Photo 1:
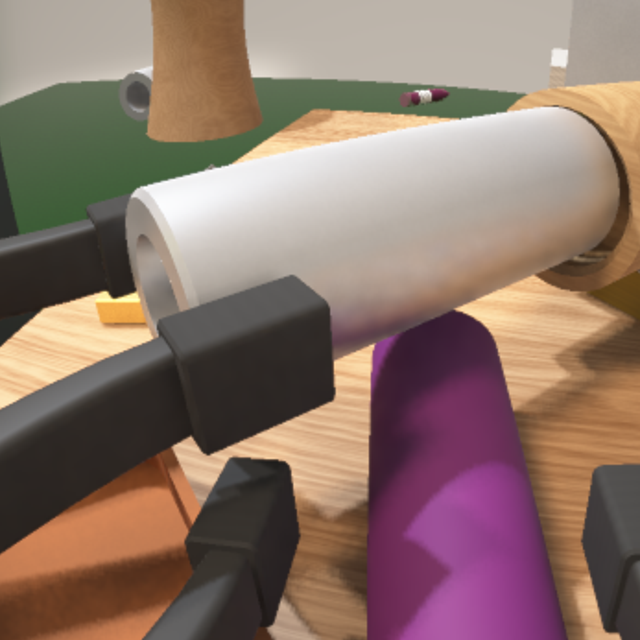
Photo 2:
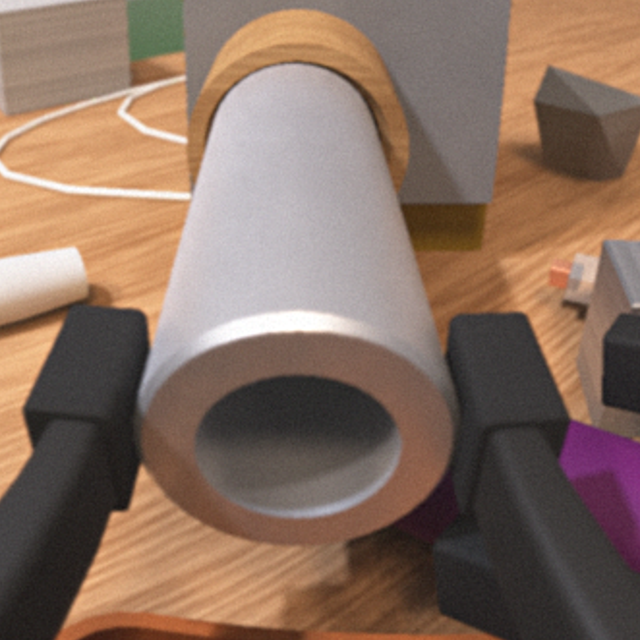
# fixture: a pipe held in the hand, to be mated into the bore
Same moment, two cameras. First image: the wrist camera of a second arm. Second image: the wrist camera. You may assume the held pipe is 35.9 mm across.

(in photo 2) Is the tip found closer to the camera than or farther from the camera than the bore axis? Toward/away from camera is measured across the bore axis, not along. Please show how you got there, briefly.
Photo 2: tip at [293, 143], bore at [297, 152]
Photo 1: tip at [555, 182], bore at [559, 192]
Let g be the gap along the axis, d the offset away from photo 2's camera, and s the offset to the right in photo 2
s ≈ -0.9 mm
In photo 2 it looks -2.0 mm out along the axis: 0.38 g + 0.93 d + 0.01 s = -2.0
In photo 1 it looks 0.2 mm out along the axis: 0.66 g + 0.41 d - 0.64 s = 0.2
Solving: g = 1.0 mm, d = -2.6 mm
So: Closer

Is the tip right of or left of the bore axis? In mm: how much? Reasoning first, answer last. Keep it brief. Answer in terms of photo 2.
Tip at [293, 143], bore at [297, 152]
Gap along the axis ≈ 0.9 mm
Pushed straight in, it lands at [293, 141]
Its miss has a component of 4.3 px left
Scale that way ≈ 4.56 px/mm
Offset = 4.3 / 4.56 = 0.9 mm
So: Left, 0.9 mm

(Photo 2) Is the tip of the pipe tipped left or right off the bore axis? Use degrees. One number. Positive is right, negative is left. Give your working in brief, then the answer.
Tip at [293, 143]
50 mm back along its center line: [294, 258]
If it were straight, that would be at [288, 259]
The difference has a component of 6.3 px right
At about 6.39 px/mm, that's 6.3 / 6.39 = 1.0 mm
Its tail end leans asin(1.0 / 50) = 1° that way, so its tip points left
So: -1
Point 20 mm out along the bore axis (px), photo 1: [500, 210]
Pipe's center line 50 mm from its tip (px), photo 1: [384, 232]
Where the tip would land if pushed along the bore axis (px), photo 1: [557, 181]

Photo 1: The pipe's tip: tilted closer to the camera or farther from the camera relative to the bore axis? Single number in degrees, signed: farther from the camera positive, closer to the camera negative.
1

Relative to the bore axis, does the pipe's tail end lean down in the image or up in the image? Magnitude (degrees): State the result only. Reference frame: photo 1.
0 degrees
